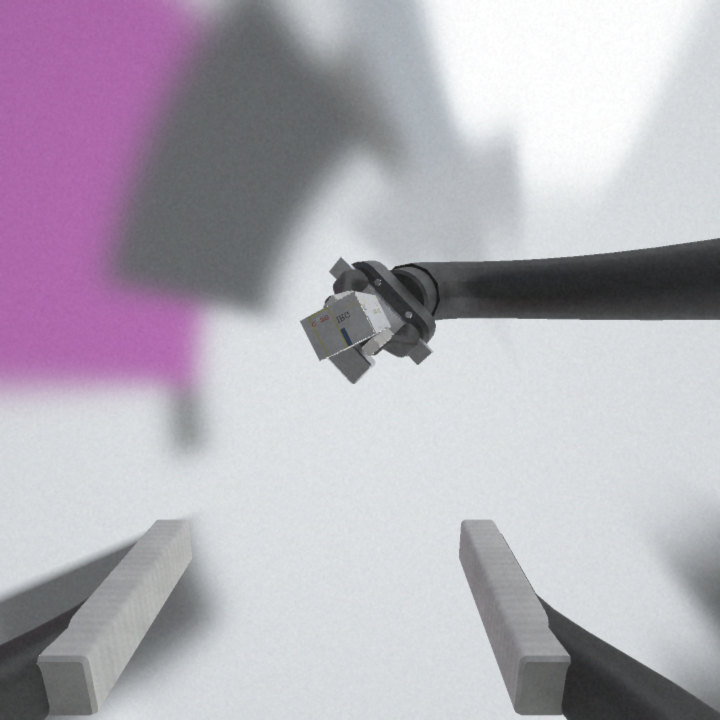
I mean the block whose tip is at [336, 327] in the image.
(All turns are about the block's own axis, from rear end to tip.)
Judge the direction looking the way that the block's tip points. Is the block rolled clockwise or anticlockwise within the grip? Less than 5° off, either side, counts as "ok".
anticlockwise
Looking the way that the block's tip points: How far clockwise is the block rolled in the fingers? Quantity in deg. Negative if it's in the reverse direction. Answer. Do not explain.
-17
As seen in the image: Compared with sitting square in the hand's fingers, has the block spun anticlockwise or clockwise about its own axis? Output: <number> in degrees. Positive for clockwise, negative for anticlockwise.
+17
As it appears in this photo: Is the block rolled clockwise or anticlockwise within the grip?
clockwise
